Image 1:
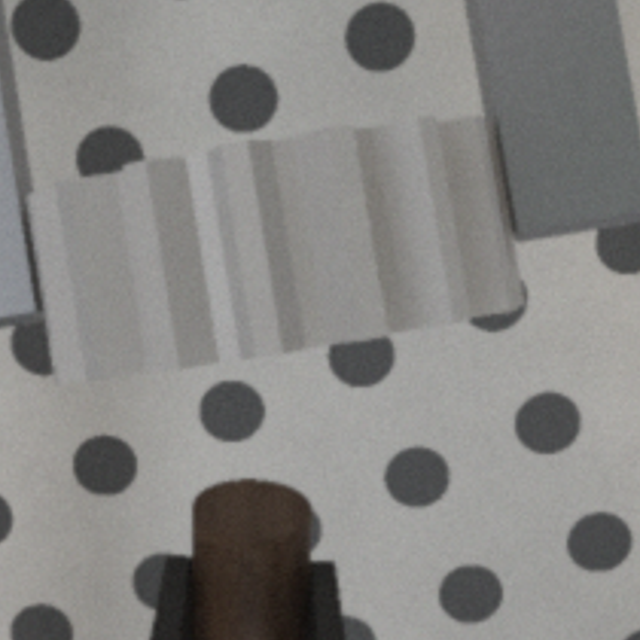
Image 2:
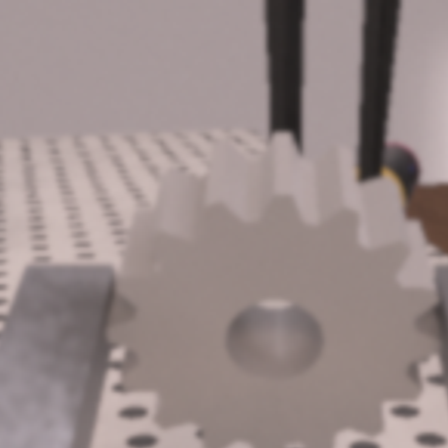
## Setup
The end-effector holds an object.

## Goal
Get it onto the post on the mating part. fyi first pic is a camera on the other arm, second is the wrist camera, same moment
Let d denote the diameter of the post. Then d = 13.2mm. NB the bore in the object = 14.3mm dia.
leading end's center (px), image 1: [287, 343]
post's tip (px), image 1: [252, 507]
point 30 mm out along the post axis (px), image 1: [260, 249]
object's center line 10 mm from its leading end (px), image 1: [271, 247]
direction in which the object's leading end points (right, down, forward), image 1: [0.16, 0.98, -0.06]
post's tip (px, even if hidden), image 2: [313, 269]
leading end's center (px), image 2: [274, 271]
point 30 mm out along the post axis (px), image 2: [282, 309]
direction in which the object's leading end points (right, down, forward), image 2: [0.00, -0.56, 0.83]
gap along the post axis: 21 mm
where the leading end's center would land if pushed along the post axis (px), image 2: [297, 247]
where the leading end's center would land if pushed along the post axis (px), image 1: [280, 526]
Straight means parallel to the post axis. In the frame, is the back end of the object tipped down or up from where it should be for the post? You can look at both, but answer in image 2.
down
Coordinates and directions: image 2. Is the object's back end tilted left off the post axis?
no
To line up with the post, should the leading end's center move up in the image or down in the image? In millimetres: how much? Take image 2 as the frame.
4 mm down
